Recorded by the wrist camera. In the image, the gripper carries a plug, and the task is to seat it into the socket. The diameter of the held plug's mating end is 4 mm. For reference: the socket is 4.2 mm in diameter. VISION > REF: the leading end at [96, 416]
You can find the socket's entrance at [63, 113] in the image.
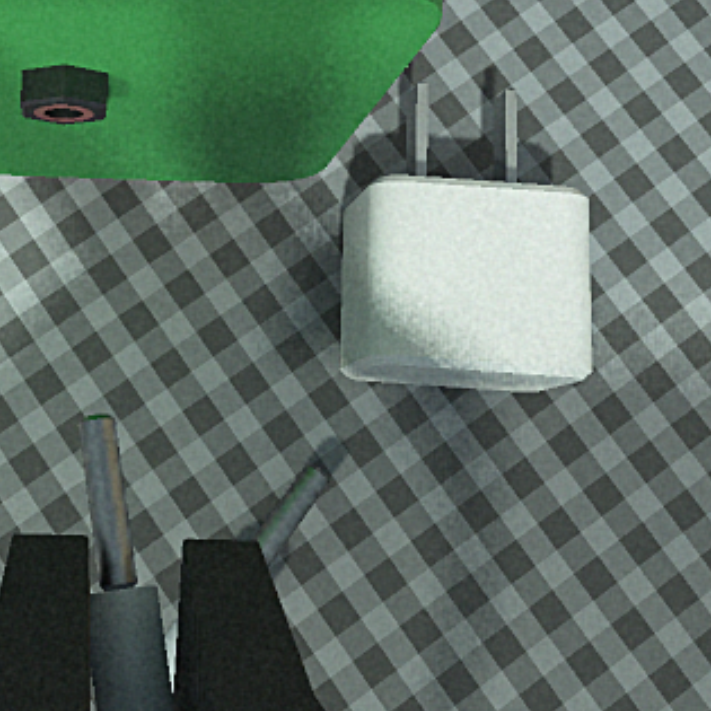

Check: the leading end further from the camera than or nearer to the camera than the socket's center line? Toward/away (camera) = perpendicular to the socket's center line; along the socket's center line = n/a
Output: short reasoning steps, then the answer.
Leading end at [96, 416], socket at [63, 113]
Gap along the axis ≈ 30.3 mm
Pushed straight in, it lands at [103, 142]
Its miss has a component of 27.7 px further from the camera
Scale that way ≈ 2.34 px/mm
Offset = 27.7 / 2.34 = 11.8 mm
=> further

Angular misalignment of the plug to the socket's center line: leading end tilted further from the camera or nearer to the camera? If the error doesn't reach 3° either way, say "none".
further

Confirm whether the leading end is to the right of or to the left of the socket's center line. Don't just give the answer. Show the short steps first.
Leading end at [96, 416], socket at [63, 113]
Gap along the axis ≈ 30.3 mm
Pushed straight in, it lands at [103, 142]
Its miss has a component of 40.5 px to the right
Scale that way ≈ 9.21 px/mm
Offset = 40.5 / 9.21 = 4.4 mm
=> right

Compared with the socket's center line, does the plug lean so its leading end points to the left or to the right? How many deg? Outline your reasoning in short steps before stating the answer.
Leading end at [96, 416]
20 mm back along its center line: [122, 610]
If it were straight, that would be at [90, 612]
The difference has a component of 31.1 px to the right
At about 9.68 px/mm, that's 31.1 / 9.68 = 3.2 mm
Its back end leans asin(3.2 / 20) = 9° that way, so its leading end points to the left
=> left, 9°
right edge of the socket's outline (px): [83, 113]
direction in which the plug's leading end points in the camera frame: [-0.13, -0.94, 0.32]
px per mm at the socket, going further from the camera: 2.5
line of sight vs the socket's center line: 75°
